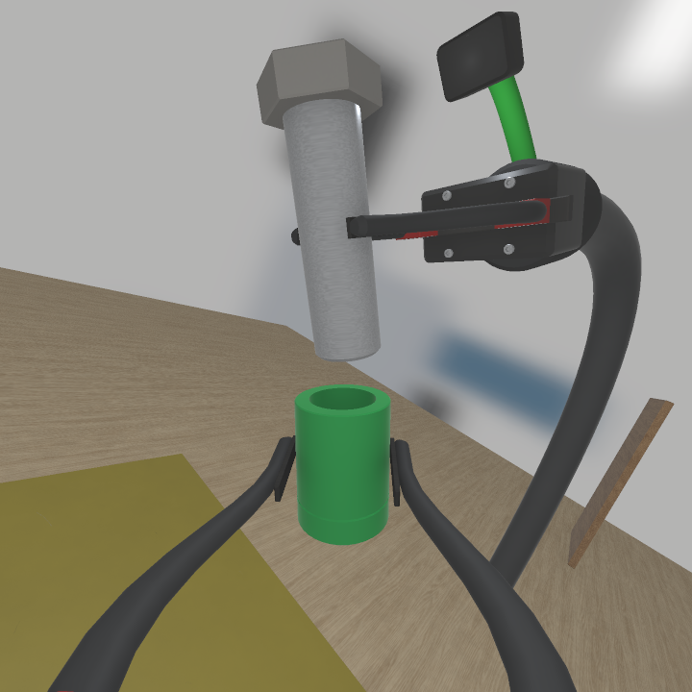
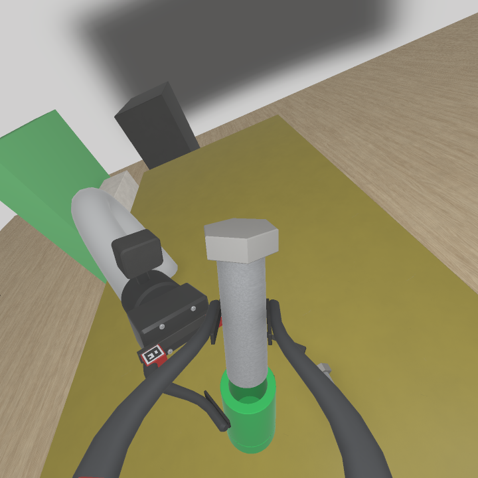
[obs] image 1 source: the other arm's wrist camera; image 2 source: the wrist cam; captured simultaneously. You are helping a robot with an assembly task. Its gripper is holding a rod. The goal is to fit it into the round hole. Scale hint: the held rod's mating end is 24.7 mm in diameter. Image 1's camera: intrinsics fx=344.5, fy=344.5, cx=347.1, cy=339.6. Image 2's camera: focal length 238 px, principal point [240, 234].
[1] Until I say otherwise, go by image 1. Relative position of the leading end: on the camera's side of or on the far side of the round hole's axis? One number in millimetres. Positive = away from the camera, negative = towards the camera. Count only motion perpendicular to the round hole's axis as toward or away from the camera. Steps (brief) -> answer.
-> Image 1: leading end at [348, 352], round hole at [342, 397]
Image 2: leading end at [247, 371], round hole at [247, 382]
Let g be the gap along the axis, d the offset away from image 1's camera, and s the offset to the right in image 1
s ≈ 2.3 mm
In image 1 it looks 16.9 mm out along the axis: 0.95 g + 0.32 d = 16.9
In image 2 it looks 6.0 mm out along the axis: 0.53 g - 0.63 d - 0.57 s = 6.0
Solving: g = 16.9 mm, d = 2.6 mm
So: 2.6
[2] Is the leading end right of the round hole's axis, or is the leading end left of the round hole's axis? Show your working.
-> Leading end at [348, 352], round hole at [342, 397]
Gap along the axis ≈ 16.9 mm
Pushed straight in, it lands at [348, 395]
Its miss has a component of 6.0 px right
Scale that way ≈ 2.62 px/mm
Offset = 6.0 / 2.62 = 2.3 mm
So: Right
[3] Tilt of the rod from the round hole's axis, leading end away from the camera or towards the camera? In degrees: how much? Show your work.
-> If it were straight, the rod would be seen about 79° from end-on
It's seen about 73° from end-on
Its rear end leans 79 - 73 = 6° towards the camera, so its leading end points away from the camera
So: 6 degrees away
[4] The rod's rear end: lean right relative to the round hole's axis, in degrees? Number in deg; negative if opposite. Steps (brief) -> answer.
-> Leading end at [348, 352]
50 mm back along its center line: [332, 212]
If it were straight, that would be at [348, 213]
The difference has a component of 15.4 px left
At about 2.89 px/mm, that's 15.4 / 2.89 = 5.3 mm
Its rear end leans asin(5.3 / 50) = 6° that way, so its leading end points right
So: -6
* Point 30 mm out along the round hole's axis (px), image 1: [342, 318]
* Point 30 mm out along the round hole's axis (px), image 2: [245, 351]
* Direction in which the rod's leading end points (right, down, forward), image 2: [0.05, 0.95, 0.30]
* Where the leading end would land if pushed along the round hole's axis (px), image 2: [248, 388]
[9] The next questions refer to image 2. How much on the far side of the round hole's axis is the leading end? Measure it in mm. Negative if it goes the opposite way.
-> -3.5
